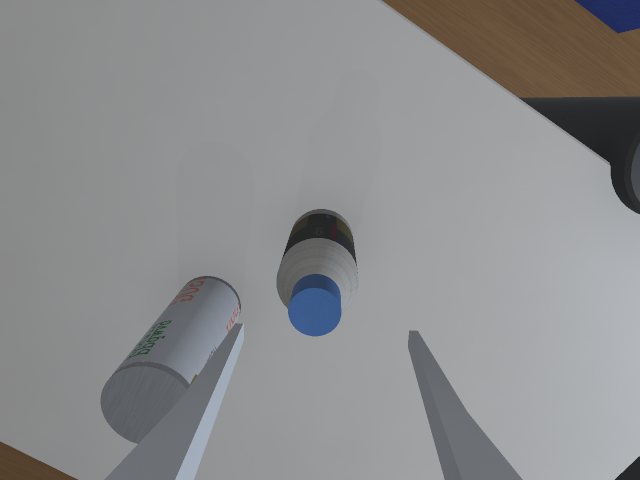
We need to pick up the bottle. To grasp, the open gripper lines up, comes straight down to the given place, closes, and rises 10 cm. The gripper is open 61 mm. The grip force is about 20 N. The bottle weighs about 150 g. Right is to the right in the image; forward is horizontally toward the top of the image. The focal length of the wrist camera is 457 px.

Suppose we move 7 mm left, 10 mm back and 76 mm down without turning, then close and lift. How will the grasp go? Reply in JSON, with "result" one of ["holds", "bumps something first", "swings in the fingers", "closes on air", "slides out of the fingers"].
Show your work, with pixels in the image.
Open fingertips: (258, 279) and (372, 283)
Their height above the table: 122 mm
Way in: clear.
The fingers overlap it by 10 mm from their tips.
They meet a corner or a slope.
That's too steep for friction to hold.
Answer: {"result": "slides out of the fingers"}

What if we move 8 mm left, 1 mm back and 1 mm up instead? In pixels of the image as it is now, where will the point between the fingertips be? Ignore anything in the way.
(304, 338)

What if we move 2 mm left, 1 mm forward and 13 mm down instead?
(322, 315)
